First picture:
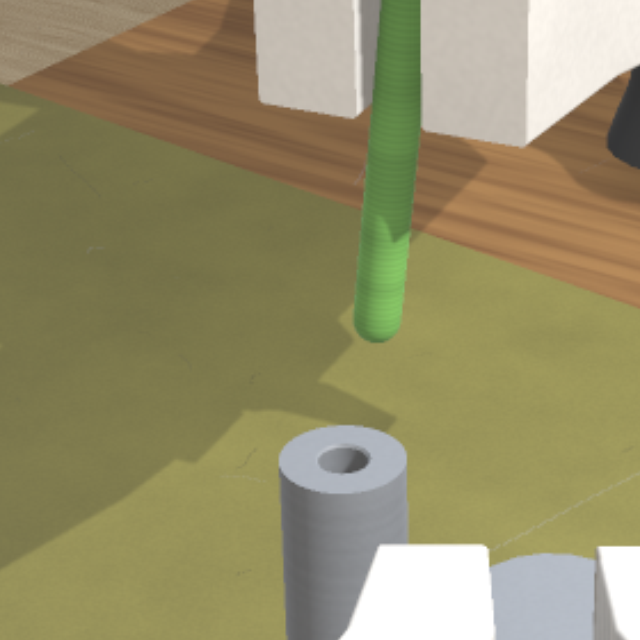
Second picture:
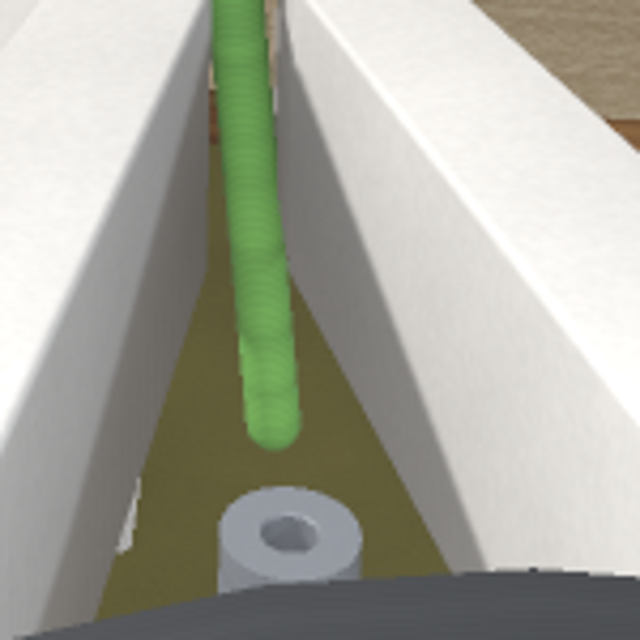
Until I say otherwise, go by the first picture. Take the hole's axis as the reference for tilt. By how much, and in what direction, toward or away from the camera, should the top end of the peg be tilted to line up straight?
2° away from the camera

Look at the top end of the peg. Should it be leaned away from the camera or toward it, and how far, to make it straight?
Away from the camera, 2 degrees

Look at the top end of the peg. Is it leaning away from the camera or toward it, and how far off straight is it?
Toward the camera, 2 degrees

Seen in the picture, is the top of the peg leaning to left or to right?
right

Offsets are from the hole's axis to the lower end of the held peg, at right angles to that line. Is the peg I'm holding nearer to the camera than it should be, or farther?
It's farther than it should be.

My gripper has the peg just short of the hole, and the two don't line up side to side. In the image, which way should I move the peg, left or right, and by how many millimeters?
Left, 3 mm
